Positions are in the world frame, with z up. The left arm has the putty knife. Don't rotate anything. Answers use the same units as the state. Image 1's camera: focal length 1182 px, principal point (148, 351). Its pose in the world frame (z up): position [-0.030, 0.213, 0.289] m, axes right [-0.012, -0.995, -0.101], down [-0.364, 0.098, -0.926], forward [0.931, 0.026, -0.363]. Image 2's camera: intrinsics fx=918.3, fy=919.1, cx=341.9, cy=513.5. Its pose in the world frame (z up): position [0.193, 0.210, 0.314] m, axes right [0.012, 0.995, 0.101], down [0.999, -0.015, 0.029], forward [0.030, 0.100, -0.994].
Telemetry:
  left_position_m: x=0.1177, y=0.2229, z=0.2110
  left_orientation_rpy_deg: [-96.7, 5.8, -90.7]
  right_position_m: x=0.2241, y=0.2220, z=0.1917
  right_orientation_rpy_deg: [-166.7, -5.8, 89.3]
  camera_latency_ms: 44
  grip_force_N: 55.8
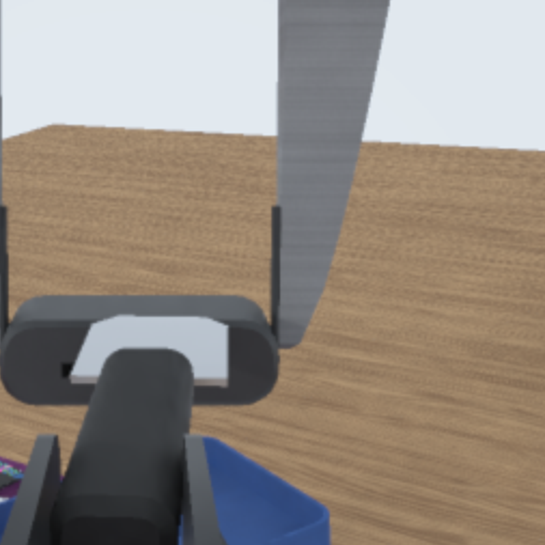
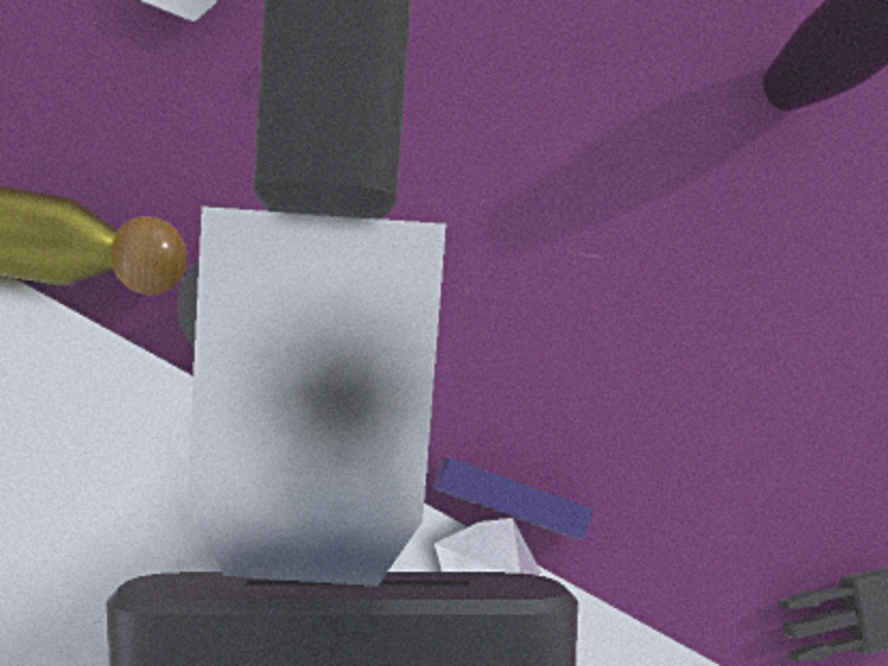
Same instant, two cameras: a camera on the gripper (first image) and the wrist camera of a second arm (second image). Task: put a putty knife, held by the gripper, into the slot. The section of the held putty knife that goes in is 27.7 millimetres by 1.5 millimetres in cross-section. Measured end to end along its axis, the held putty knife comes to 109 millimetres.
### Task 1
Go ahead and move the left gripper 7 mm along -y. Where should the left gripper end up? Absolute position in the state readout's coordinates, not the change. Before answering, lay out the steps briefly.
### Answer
Now at x=0.1177, y=0.2229, z=0.2110
Move by x=0.0000, y=-0.0070, z=0.0000
x: 0.1177 + 0.0000 = 0.1177
y: 0.2229 - 0.0070 = 0.2159
z: 0.2110 + 0.0000 = 0.2110
Final answer: x=0.1177, y=0.2159, z=0.2110
